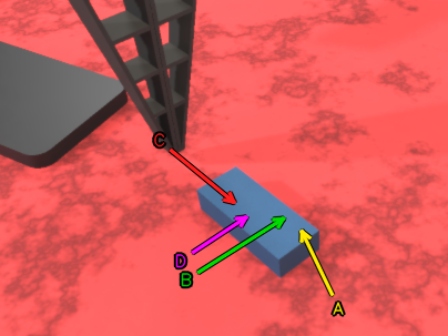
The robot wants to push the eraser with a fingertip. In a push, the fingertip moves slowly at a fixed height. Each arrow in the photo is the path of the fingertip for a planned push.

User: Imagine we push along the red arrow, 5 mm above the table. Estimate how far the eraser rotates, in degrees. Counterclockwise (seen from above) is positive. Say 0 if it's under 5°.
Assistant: 0
